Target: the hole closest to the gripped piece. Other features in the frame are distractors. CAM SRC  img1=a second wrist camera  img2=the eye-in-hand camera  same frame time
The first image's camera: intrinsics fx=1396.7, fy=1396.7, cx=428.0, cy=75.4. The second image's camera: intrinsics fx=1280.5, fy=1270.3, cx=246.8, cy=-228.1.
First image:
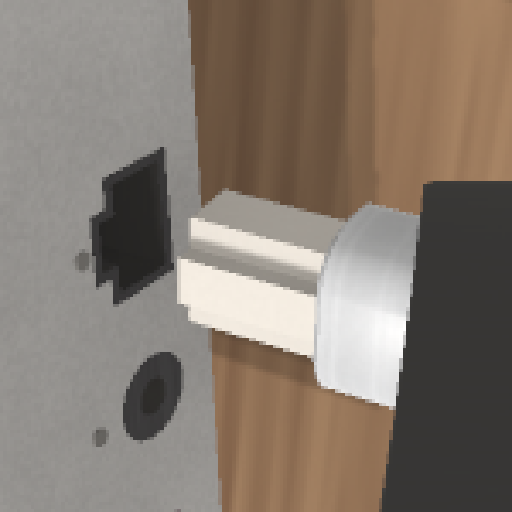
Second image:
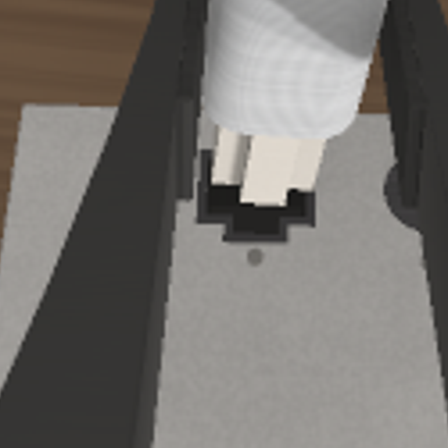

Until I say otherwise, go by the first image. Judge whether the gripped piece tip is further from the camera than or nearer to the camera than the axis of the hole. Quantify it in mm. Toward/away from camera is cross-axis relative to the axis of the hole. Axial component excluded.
0.3 mm nearer
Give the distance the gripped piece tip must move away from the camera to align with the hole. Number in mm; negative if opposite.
0.3
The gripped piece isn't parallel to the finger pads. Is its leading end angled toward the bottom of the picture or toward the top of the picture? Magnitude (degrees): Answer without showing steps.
5.3 deg up
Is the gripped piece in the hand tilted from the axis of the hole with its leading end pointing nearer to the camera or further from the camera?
nearer
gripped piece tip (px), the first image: (204, 254)
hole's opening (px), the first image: (139, 226)
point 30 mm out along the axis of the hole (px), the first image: (389, 298)
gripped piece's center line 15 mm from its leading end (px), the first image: (342, 292)
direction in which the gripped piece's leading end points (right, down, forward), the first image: [-0.93, -0.21, 0.30]
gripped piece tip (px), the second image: (262, 162)
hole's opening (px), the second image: (256, 187)
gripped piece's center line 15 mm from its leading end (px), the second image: (277, 86)
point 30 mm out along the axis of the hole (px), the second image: (260, 72)
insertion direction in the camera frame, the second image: [-0.01, 0.65, 0.76]
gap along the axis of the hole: 9.0 mm
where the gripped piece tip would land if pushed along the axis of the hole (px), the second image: (260, 193)
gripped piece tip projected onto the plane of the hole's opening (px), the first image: (134, 233)
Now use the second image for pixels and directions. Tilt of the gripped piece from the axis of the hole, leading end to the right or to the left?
left
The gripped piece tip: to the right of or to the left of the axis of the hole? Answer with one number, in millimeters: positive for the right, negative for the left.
0.5
